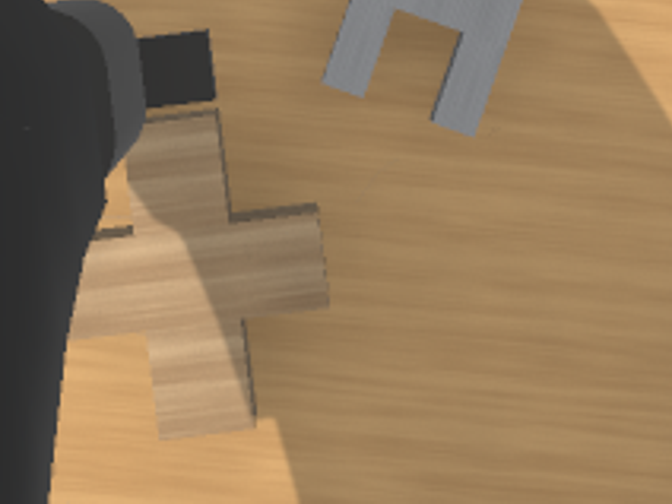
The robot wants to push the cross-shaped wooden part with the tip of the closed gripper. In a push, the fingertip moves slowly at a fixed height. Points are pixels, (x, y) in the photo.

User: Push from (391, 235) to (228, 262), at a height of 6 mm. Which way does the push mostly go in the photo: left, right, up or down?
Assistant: left

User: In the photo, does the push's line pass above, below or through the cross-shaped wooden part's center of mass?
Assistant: Through it

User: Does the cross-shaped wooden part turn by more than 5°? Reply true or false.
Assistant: false
